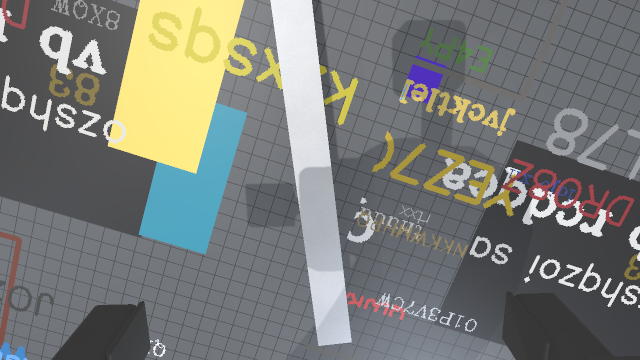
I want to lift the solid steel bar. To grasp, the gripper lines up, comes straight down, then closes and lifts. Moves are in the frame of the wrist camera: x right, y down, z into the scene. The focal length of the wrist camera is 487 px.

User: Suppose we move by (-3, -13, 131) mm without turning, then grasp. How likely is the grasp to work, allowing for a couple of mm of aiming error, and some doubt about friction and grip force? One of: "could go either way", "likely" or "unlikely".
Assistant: likely

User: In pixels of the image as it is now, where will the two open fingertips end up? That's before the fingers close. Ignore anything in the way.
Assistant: (230, 225) and (405, 220)

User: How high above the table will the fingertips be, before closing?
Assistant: 7 mm

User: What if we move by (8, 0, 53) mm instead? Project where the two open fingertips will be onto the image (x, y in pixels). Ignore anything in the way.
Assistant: (221, 281) and (471, 274)

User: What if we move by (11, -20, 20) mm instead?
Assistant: (208, 236) and (514, 229)

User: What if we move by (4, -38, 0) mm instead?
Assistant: (163, 179) and (518, 170)

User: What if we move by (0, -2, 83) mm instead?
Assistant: (216, 261) and (430, 256)

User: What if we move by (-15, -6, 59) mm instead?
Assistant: (163, 262) and (404, 256)

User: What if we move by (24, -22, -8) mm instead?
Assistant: (235, 243) and (615, 233)
